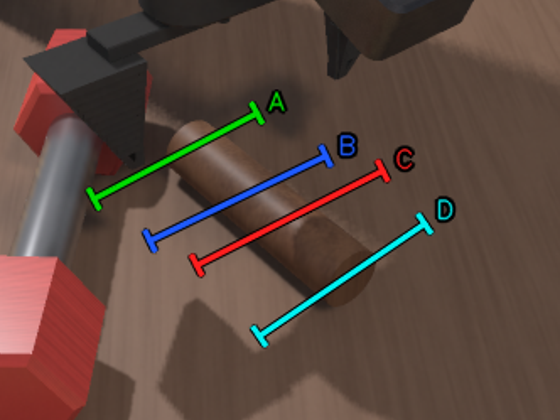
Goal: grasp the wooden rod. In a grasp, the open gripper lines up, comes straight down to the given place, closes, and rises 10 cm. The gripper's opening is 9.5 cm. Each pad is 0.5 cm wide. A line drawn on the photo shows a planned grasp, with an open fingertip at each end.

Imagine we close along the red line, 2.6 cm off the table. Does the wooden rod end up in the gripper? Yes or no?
No
